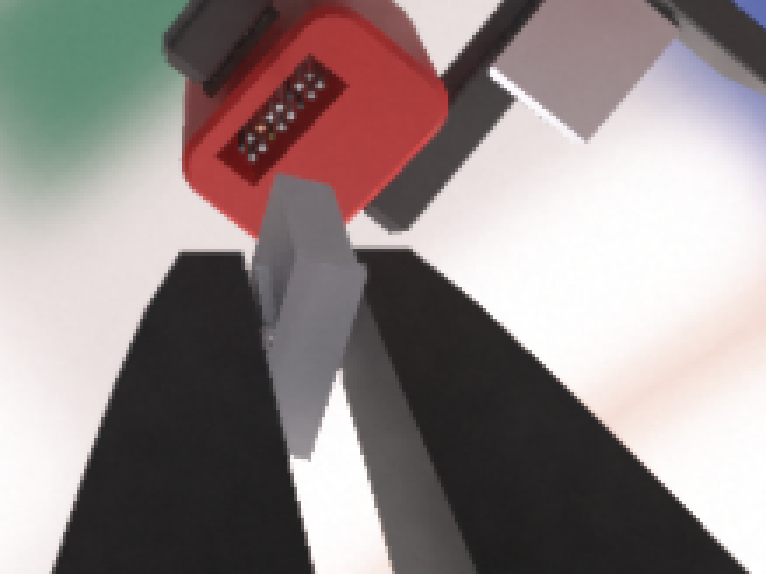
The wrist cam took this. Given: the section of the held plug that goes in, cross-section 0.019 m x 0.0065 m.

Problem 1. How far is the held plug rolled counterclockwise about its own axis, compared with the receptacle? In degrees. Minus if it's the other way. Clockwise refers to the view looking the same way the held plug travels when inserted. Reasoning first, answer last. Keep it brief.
Across its leading end, its midline runs from (254, 246) to (309, 260)
Matched to the receptacle, that would run from (260, 236) to (303, 270)
So it's rolled about 26° counterclockwise
Answer: 26
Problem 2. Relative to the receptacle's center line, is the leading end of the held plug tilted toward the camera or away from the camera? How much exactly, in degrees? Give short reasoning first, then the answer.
Leading end at (282, 253)
20 mm back along its center line: (298, 335)
If it were straight, that would be at (292, 346)
The difference has a component of 10.7 px toward the camera
At about 8.87 px/mm, that's 10.7 / 8.87 = 1.2 mm
Its tail end leans asin(1.2 / 20) = 3° that way, so its leading end points away from the camera
Answer: away, 3 degrees
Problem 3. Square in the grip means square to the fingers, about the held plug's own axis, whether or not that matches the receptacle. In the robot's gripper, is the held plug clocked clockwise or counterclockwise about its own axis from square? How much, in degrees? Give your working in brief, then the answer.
Across its leading end, its midline runs from (254, 246) to (309, 260)
Square in the fingers, that would run from (253, 253) to (310, 253)
So it's rolled about 15° clockwise
Answer: clockwise, 15 degrees
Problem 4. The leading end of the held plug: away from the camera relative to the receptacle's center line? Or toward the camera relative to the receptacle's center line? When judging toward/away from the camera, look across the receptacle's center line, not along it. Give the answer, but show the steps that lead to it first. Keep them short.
Leading end at (282, 253), receptacle at (281, 121)
Gap along the axis ≈ 29.3 mm
Pushed straight in, it lands at (271, 152)
Its miss has a component of 30.2 px away from the camera
Scale that way ≈ 6.86 px/mm
Offset = 30.2 / 6.86 = 4.4 mm
Answer: away
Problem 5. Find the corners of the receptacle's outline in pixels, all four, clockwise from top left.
(309, 52), (349, 85), (253, 187), (214, 156)
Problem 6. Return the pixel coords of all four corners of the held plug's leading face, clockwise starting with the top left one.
(276, 171), (331, 184), (288, 333), (234, 320)
